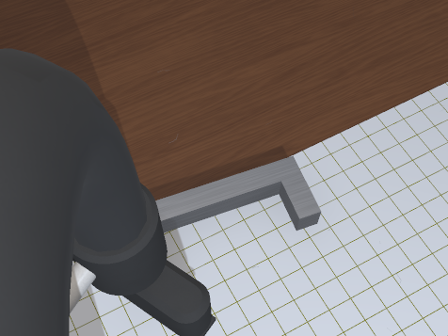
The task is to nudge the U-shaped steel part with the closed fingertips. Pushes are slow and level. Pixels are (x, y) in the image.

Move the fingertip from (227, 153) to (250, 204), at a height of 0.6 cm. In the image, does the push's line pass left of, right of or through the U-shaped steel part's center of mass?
Right of it

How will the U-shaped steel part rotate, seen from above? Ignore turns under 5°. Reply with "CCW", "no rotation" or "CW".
CW
